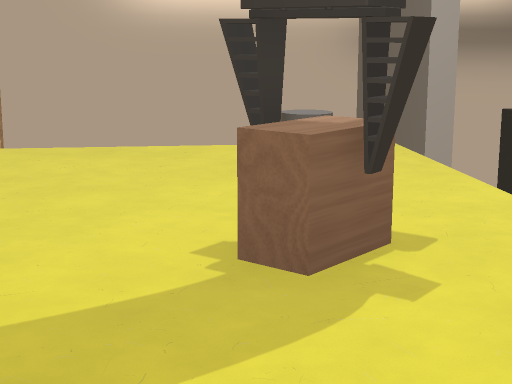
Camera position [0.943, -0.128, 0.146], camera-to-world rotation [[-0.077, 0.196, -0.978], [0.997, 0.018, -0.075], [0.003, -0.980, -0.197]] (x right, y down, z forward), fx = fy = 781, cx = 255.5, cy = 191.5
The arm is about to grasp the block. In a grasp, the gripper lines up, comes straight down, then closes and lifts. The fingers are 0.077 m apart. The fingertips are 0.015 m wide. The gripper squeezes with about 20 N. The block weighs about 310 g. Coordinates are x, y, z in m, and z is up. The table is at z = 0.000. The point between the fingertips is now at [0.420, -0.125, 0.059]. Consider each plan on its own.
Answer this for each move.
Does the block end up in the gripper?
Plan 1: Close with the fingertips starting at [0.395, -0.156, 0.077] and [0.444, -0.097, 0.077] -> Yes.
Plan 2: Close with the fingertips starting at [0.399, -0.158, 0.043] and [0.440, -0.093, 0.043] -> Yes.
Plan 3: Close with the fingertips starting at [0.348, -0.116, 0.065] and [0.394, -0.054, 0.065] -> No.
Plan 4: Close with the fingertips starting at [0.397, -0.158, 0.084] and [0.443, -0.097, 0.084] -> Yes.
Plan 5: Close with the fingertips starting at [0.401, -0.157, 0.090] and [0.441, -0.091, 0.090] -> No.
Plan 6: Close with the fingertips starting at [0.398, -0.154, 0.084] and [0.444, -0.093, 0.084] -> Yes.
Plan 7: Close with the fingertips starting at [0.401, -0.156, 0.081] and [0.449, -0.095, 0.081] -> Yes.
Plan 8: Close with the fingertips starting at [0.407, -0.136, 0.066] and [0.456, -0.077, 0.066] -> No.
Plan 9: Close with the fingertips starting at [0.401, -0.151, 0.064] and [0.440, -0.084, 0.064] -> Yes.
